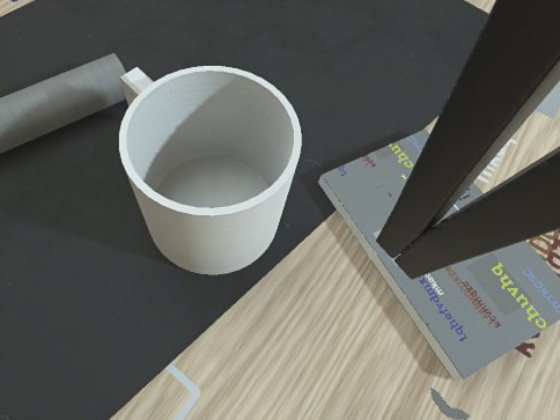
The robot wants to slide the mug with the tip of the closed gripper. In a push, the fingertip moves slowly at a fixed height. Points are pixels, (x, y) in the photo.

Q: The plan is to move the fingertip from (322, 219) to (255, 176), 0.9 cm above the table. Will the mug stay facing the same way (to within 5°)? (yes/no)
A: no
